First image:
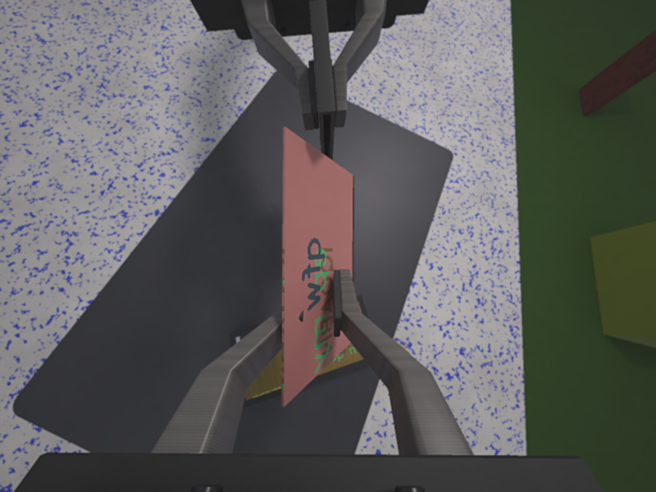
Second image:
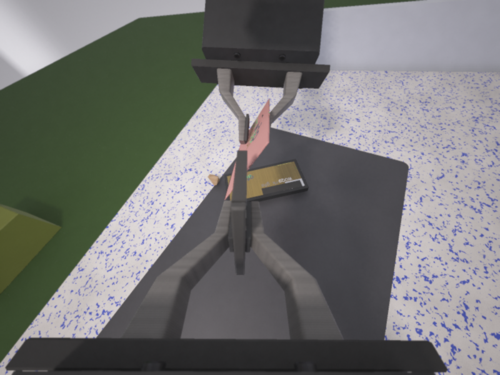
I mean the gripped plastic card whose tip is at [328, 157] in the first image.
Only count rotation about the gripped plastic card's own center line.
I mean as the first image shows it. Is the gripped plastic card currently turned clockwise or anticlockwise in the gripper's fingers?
Anticlockwise

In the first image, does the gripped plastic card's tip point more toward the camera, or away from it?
Away

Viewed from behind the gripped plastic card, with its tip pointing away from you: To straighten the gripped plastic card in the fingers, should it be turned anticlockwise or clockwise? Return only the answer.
Clockwise

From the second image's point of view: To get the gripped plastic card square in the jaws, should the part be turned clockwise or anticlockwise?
Anticlockwise

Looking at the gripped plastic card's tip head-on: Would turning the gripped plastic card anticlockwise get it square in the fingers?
Yes
